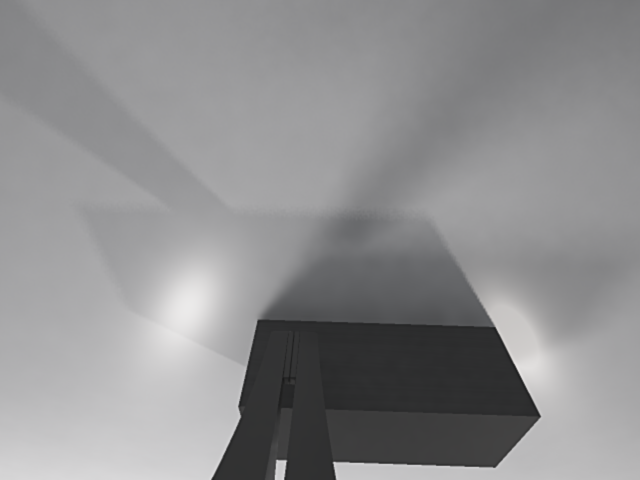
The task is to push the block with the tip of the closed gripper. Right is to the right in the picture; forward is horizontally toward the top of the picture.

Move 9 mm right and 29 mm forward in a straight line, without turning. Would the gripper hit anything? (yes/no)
no
